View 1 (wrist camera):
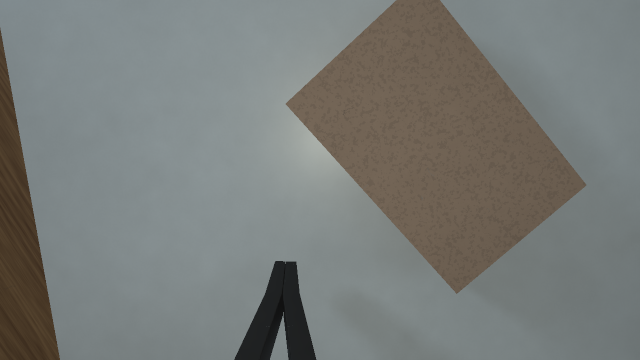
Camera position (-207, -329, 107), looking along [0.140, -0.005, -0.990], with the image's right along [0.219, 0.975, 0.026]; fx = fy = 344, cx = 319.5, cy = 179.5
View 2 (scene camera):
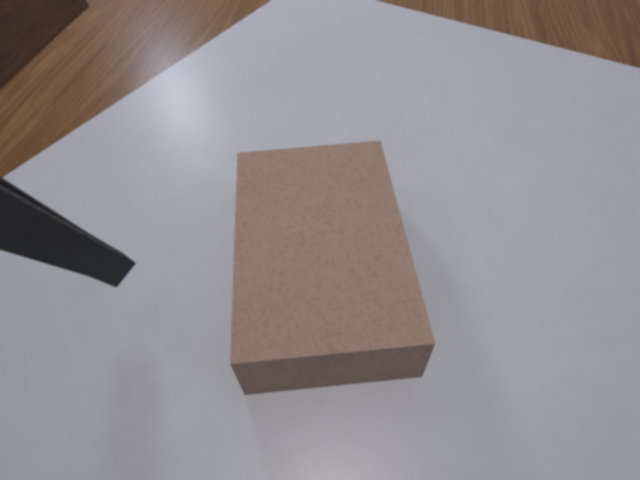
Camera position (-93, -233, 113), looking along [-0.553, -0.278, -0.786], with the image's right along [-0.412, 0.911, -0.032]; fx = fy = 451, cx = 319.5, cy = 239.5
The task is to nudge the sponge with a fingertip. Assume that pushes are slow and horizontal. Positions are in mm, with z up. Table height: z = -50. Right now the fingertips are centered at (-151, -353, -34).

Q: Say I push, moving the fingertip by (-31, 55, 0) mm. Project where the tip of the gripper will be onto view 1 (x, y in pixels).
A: (398, 174)

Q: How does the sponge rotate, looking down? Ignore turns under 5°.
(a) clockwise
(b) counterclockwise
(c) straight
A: c
